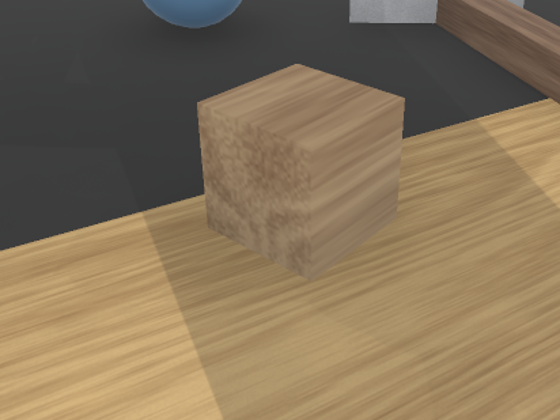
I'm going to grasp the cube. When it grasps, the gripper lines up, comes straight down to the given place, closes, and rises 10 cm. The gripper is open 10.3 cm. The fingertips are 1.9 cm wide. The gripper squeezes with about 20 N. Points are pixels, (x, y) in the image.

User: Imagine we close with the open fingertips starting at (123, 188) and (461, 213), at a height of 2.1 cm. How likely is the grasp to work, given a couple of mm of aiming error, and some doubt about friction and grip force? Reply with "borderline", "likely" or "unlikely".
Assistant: unlikely
